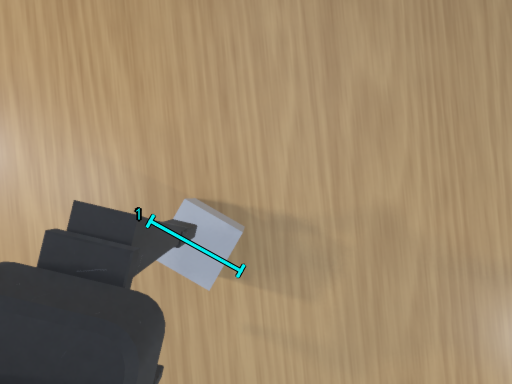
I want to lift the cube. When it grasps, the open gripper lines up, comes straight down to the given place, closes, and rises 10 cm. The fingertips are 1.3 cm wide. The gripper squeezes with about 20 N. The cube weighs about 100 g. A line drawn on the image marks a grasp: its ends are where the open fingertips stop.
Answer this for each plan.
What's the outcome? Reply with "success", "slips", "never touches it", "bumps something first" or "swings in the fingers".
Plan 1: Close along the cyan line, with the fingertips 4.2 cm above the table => success
